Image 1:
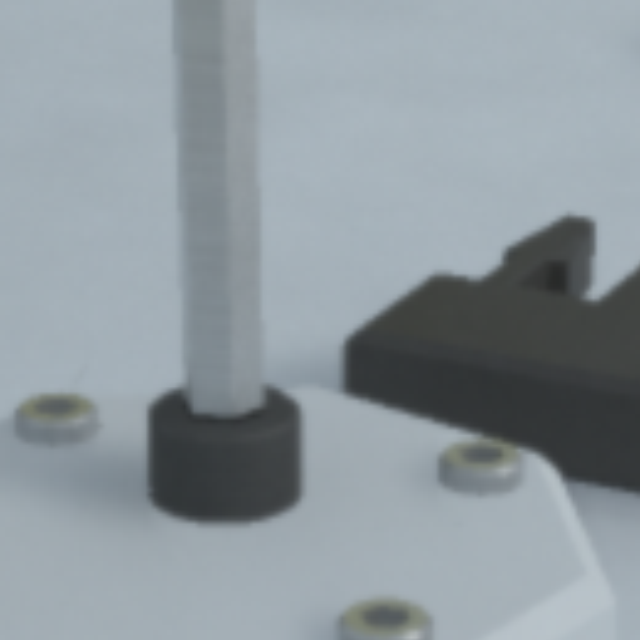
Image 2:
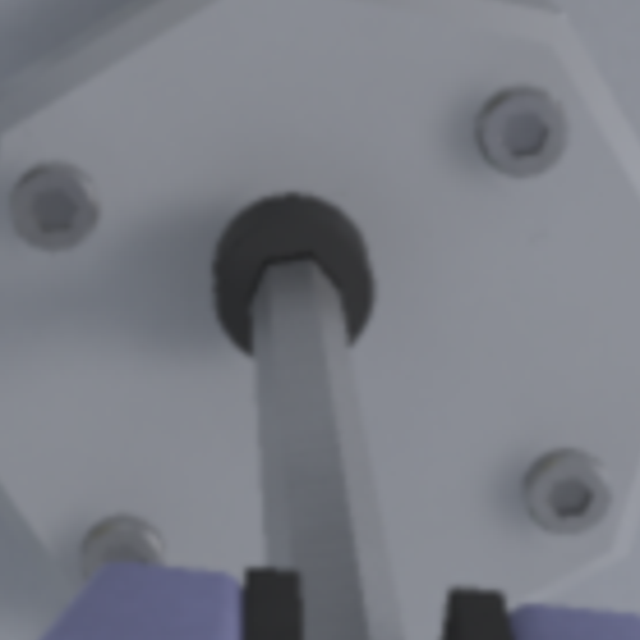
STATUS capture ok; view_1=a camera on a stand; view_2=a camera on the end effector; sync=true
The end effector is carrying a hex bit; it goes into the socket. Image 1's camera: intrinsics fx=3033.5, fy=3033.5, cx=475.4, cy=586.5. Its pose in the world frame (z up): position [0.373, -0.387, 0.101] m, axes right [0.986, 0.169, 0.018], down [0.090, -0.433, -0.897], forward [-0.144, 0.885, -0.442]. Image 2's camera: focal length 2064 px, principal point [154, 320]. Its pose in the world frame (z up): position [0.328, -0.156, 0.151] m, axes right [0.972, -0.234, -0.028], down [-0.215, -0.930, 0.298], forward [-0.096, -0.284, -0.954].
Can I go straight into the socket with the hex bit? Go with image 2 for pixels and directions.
Yes. It's lined up and straight, so push it straight in.
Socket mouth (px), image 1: [224, 407]
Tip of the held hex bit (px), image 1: [224, 405]
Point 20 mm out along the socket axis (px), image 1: [218, 133]
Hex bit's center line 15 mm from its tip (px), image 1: [218, 202]
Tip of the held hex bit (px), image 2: [294, 296]
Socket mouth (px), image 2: [294, 295]
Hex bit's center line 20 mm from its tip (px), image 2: [306, 397]
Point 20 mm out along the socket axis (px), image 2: [306, 393]
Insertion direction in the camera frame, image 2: [0.03, -0.30, 0.95]
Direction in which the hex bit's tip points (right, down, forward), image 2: [0.03, -0.30, 0.95]
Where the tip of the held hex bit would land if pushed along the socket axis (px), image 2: [294, 295]
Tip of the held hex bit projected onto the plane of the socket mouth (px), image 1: [224, 407]
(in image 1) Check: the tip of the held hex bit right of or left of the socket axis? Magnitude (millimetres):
0.0 mm
